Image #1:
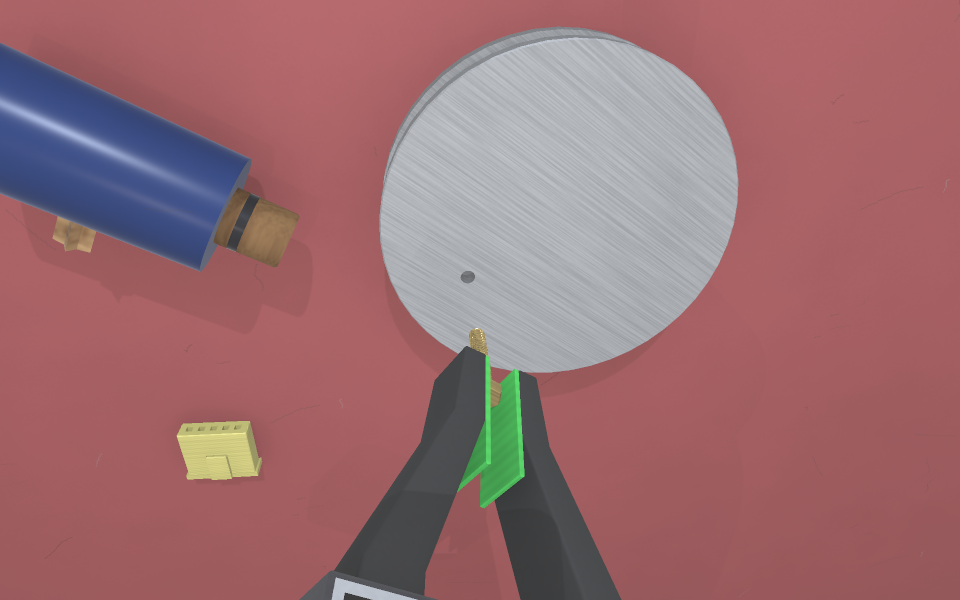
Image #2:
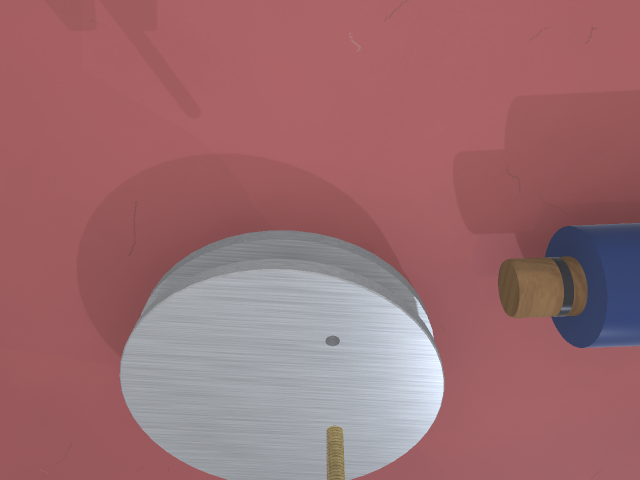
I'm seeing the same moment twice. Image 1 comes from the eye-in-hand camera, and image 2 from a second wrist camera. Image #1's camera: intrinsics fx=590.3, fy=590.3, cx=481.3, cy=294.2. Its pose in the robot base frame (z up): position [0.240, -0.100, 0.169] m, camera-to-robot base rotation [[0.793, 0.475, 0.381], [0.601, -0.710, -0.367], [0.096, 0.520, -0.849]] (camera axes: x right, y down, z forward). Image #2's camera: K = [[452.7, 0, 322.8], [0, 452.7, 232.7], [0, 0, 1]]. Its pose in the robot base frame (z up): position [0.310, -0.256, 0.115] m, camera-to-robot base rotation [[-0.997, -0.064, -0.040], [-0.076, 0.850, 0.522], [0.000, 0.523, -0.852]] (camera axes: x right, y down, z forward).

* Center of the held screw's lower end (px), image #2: [334, 430]
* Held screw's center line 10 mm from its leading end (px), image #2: [335, 471]
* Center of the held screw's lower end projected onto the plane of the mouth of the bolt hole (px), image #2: [332, 341]
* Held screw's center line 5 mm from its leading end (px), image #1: [478, 346]
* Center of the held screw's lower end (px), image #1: [476, 334]
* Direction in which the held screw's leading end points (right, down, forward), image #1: [-0.10, -0.52, 0.85]
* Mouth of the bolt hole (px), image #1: [467, 277]
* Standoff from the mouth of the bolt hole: 28.8 mm
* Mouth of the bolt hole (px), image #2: [332, 341]
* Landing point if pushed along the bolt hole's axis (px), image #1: [467, 277]
